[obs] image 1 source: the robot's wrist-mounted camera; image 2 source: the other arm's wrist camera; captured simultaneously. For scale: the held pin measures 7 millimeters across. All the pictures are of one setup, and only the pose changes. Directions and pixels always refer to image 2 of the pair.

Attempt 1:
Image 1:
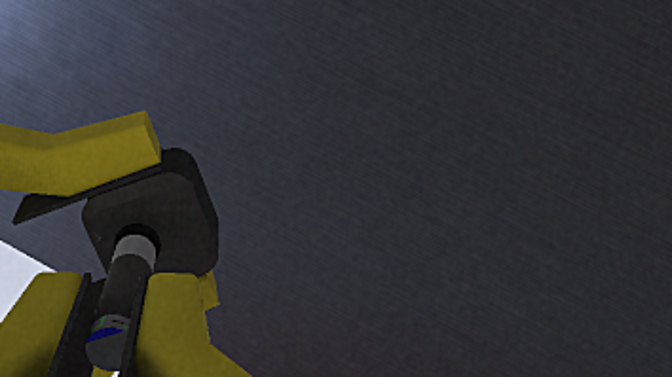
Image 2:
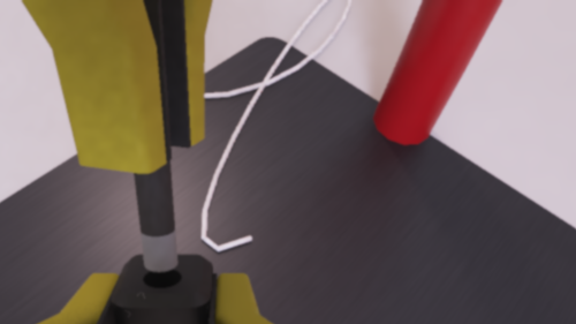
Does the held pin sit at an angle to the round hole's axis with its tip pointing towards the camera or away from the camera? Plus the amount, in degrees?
0°

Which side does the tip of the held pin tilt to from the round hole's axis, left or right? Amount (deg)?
0°

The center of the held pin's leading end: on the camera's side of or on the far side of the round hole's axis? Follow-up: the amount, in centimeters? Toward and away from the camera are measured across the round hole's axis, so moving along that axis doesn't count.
0.00 cm

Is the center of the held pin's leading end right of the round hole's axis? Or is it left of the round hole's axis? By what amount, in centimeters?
0.00 cm

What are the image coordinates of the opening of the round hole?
[162, 277]

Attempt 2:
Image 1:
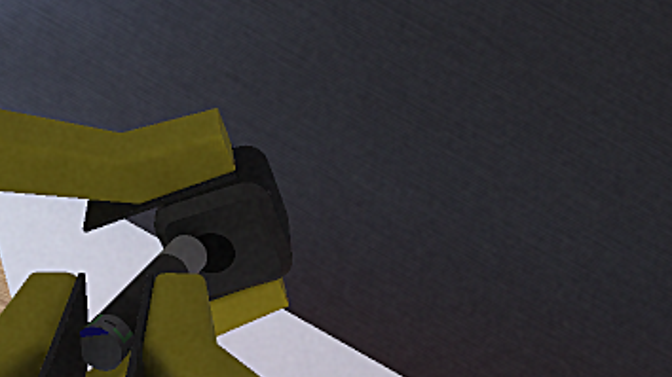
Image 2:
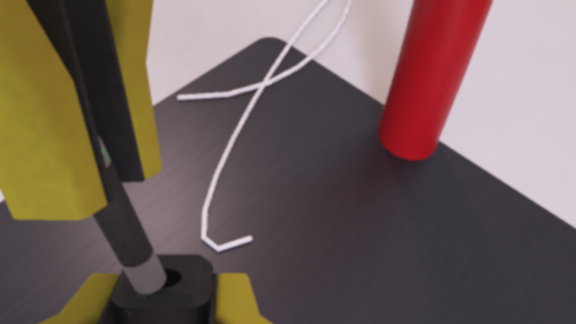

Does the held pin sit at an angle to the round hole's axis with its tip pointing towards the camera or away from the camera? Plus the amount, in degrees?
Away, 13°

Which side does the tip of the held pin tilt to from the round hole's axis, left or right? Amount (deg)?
Right, 15°

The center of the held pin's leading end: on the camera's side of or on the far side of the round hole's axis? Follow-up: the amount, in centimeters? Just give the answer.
Camera's side, 0.30 cm

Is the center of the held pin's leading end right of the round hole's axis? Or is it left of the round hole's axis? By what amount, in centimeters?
Left, 0.27 cm

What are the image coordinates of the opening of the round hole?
[162, 277]

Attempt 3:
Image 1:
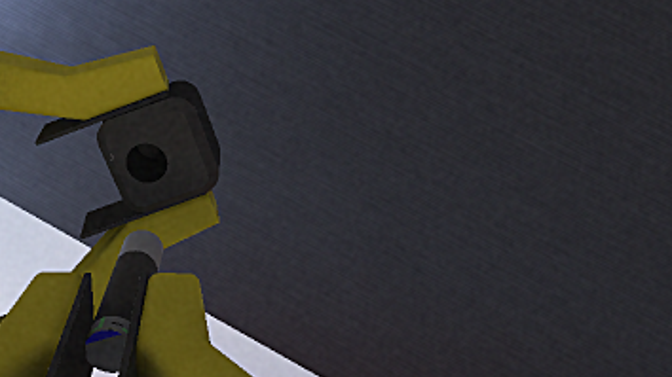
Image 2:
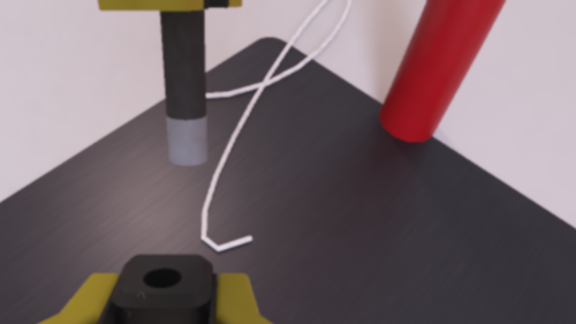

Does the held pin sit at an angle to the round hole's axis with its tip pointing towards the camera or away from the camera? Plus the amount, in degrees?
Away, 2°

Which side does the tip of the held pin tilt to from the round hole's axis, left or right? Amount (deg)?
0°

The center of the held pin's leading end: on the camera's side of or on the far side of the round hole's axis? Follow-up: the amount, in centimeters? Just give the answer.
Camera's side, 0.15 cm

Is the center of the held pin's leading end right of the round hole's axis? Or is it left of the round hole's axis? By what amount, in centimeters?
Right, 0.68 cm

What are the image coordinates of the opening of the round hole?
[162, 277]
